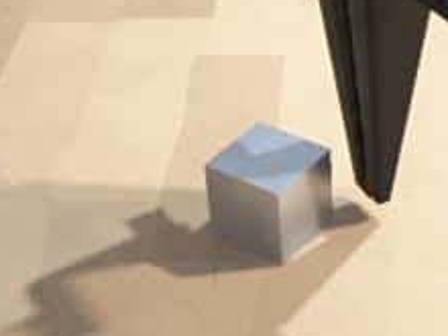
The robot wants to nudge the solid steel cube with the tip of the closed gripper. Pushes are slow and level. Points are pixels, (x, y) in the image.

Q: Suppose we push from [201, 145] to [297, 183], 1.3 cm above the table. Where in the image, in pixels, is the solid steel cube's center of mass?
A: [270, 192]

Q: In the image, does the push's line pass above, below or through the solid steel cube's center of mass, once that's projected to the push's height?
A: Above it

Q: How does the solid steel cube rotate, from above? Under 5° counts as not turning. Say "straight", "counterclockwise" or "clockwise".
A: clockwise
